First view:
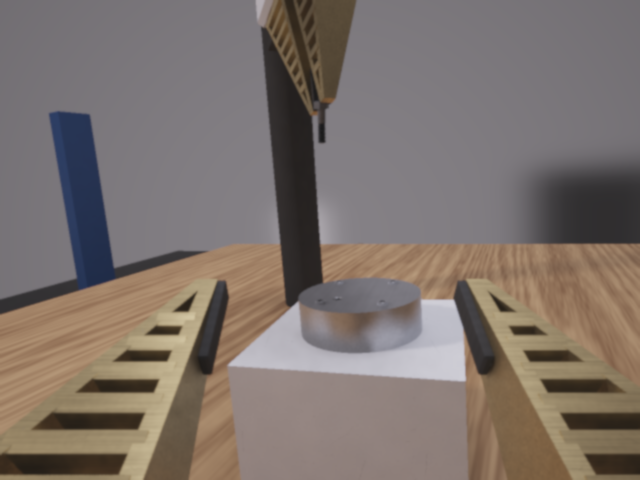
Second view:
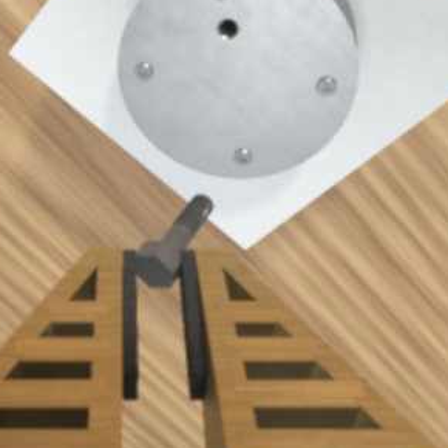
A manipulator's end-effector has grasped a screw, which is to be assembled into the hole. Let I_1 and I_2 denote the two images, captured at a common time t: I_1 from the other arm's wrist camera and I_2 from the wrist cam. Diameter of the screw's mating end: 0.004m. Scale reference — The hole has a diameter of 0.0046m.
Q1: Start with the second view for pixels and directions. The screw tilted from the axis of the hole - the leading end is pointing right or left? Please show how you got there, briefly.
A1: Leading end at (203, 203)
10 mm back along its center line: (178, 236)
If it were straight, that would be at (193, 240)
The difference has a component of 14.8 px left
At about 6.6 px/mm, that's 14.8 / 6.6 = 2.2 mm
Its rear end leans asin(2.2 / 10) = 13° that way, so its leading end points right
=> right
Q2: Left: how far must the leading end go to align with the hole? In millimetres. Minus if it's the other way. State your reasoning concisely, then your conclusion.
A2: Leading end at (203, 203), hole at (228, 29)
Gap along the axis ≈ 78.1 mm
Pushed straight in, it lands at (249, 31)
Its miss has a component of 21.3 px right
Scale that way ≈ 3.94 px/mm
Offset = 21.3 / 3.94 = 5.4 mm
=> 5.4
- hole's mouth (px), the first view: (337, 298)
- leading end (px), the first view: (321, 142)
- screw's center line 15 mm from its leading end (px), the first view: (321, 111)
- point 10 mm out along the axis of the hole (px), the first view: (335, 279)
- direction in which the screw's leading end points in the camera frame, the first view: [0.01, 0.93, 0.37]
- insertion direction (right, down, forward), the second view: [0.24, -0.54, 0.81]
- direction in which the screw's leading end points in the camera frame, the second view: [0.46, -0.48, 0.75]
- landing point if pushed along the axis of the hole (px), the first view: (333, 295)
